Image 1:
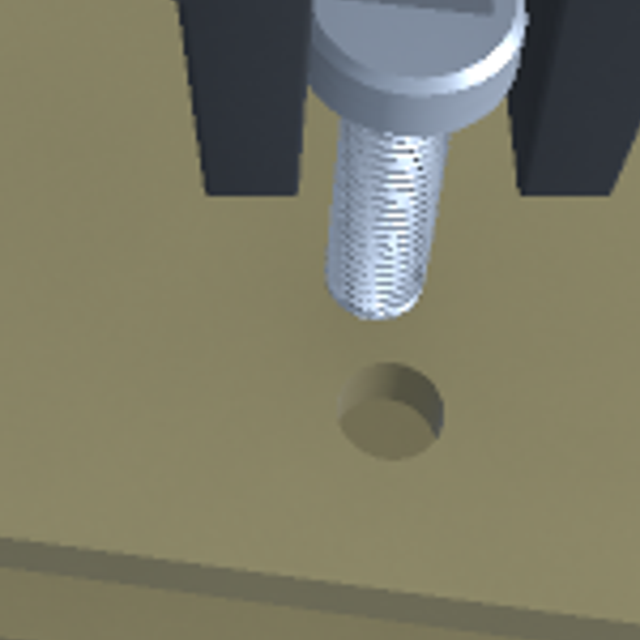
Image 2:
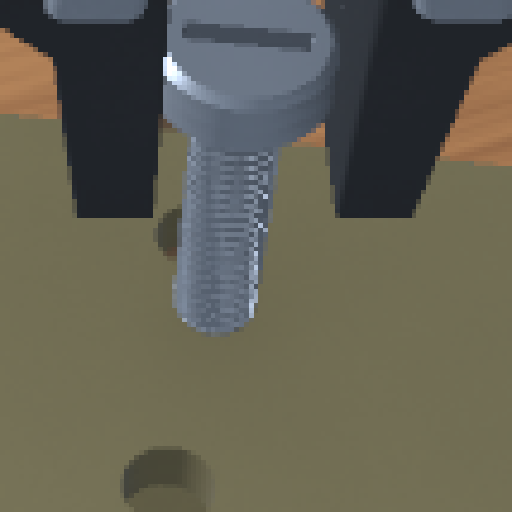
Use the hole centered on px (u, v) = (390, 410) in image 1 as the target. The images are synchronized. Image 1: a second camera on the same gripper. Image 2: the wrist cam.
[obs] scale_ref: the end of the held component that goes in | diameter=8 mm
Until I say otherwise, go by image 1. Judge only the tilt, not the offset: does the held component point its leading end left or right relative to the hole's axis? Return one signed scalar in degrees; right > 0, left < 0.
0
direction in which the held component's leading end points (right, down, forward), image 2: [0.00, 0.67, 0.74]
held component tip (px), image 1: [374, 278]
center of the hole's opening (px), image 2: [197, 235]

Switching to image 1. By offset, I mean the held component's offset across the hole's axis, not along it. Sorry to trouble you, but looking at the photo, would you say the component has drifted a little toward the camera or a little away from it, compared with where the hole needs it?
away

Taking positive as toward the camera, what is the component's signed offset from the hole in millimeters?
-10.0 mm
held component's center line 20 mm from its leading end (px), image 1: [394, 134]
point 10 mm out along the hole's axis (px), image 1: [401, 350]
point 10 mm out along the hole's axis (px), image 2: [204, 169]

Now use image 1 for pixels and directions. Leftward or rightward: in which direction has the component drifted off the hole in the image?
Leftward

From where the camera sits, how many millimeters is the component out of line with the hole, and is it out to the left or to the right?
3.0 mm, to the left
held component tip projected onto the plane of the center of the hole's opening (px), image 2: [213, 318]
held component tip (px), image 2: [214, 303]
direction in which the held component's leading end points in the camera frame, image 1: [0.00, 0.59, 0.81]
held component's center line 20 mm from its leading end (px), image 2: [231, 166]
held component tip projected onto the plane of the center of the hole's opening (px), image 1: [371, 293]

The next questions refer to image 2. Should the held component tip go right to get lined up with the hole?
no
